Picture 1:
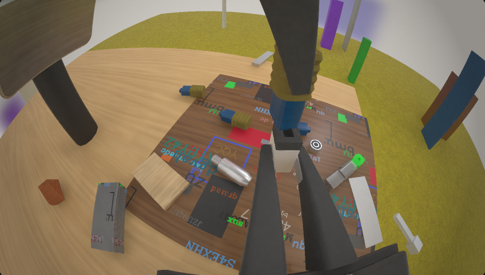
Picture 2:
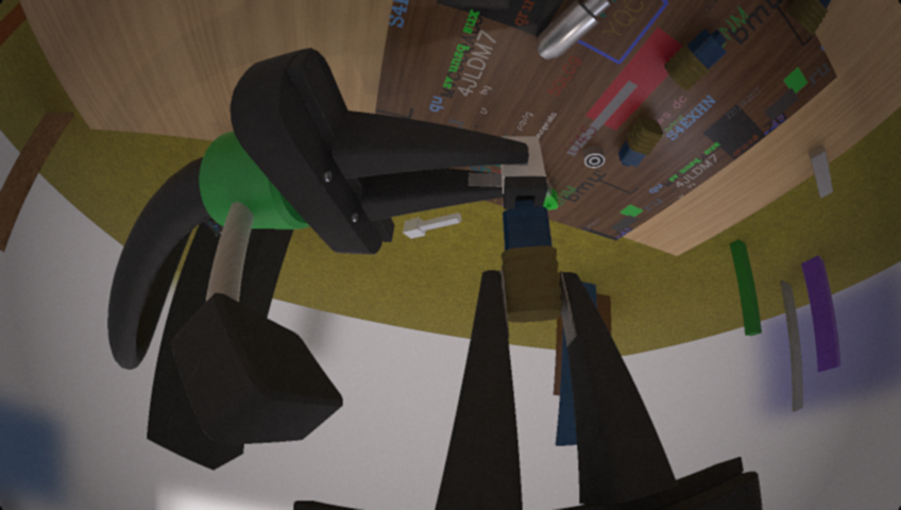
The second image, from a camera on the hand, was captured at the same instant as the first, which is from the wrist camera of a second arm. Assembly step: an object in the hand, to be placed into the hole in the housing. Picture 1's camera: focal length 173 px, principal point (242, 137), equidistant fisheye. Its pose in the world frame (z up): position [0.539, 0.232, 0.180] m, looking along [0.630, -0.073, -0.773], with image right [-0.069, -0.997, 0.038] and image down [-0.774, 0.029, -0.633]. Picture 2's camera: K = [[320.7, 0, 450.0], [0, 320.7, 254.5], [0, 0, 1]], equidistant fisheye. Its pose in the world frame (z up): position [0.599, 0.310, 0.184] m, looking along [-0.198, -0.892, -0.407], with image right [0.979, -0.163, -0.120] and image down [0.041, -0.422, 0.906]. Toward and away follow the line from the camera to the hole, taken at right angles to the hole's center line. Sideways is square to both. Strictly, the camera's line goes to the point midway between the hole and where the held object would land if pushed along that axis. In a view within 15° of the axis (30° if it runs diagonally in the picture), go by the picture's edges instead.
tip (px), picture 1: (281, 125)
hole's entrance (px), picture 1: (287, 131)
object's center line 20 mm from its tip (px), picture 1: (288, 95)
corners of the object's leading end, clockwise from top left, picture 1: (275, 121), (283, 121), (287, 129), (279, 130)
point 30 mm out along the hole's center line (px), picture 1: (300, 87)
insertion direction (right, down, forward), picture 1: [-0.04, 0.70, 0.71]
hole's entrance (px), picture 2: (525, 199)
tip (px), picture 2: (524, 204)
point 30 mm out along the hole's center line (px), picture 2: (531, 265)
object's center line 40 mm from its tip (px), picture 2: (532, 302)
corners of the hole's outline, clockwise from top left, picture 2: (515, 195), (535, 195), (533, 203), (514, 203)
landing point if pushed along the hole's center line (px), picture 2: (522, 192)
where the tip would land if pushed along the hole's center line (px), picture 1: (279, 133)

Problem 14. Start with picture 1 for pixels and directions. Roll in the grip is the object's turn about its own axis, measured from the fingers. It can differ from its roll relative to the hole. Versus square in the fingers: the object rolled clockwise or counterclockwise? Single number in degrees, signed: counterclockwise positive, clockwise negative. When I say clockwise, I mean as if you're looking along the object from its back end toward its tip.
16.4

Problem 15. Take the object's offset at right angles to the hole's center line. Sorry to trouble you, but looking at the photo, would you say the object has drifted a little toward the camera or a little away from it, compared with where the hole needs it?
toward

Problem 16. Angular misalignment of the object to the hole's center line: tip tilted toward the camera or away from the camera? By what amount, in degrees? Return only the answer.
0.0°

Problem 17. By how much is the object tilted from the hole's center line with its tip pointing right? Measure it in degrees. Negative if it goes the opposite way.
0.0

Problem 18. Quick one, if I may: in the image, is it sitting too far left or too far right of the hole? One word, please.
left

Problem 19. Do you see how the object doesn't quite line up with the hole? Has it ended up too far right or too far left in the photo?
It's ended up too far left.

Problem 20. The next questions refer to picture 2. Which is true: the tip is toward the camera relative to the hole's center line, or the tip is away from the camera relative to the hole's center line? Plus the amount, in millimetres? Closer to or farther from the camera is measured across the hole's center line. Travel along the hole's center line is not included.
toward, 5.6 mm
